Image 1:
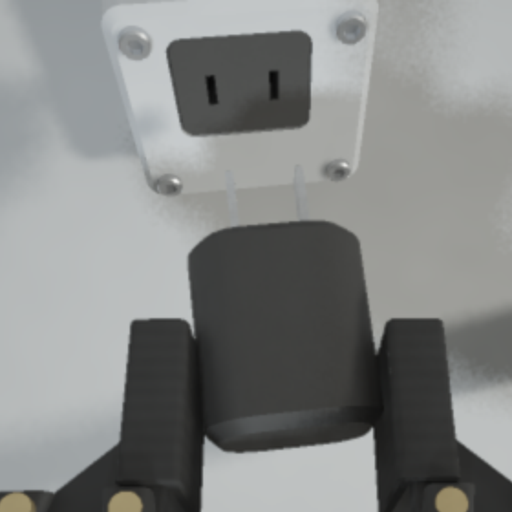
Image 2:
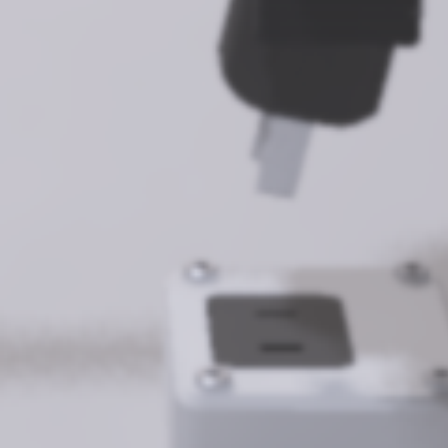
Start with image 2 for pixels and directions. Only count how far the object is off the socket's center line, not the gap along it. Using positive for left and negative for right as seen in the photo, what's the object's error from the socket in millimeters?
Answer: +2.1 mm
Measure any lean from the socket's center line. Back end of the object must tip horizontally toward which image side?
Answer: Left
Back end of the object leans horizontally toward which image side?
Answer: Right
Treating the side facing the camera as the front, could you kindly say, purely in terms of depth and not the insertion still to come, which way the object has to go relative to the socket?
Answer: Toward the front
